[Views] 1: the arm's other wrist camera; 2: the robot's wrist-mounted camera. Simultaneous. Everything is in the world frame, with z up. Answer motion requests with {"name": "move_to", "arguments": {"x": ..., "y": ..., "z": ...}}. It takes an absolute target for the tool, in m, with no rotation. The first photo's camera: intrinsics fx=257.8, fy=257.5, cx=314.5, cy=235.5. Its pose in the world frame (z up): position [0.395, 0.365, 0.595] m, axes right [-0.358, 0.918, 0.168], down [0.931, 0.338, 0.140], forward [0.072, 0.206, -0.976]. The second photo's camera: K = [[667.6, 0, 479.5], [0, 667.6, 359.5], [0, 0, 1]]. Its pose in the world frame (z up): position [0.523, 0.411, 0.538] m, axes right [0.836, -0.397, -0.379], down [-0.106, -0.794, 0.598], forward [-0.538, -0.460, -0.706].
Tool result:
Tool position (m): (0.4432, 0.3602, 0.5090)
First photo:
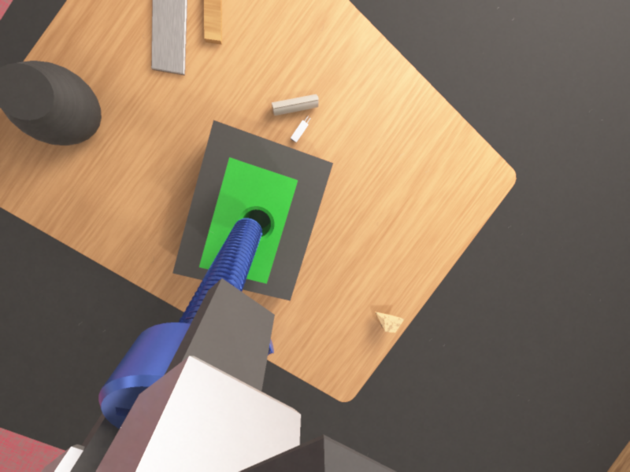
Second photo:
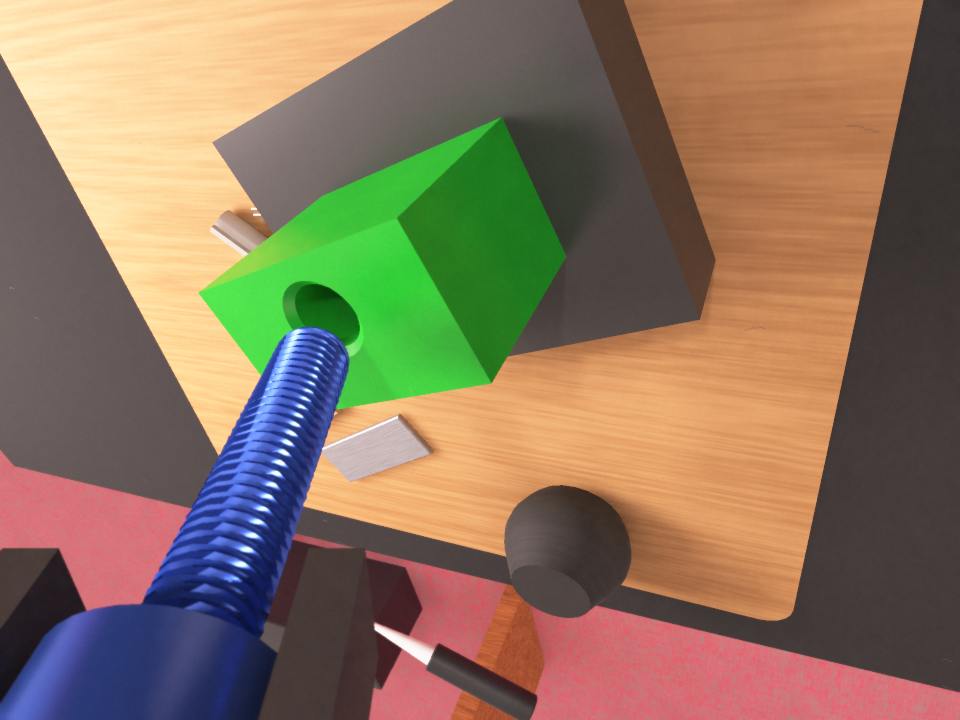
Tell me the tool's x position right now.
0.4432
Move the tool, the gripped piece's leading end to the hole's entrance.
{"name": "move_to", "arguments": {"x": 0.4395, "y": 0.3631, "z": 0.4983}}
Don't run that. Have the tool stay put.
{"name": "move_to", "arguments": {"x": 0.4432, "y": 0.3602, "z": 0.5090}}
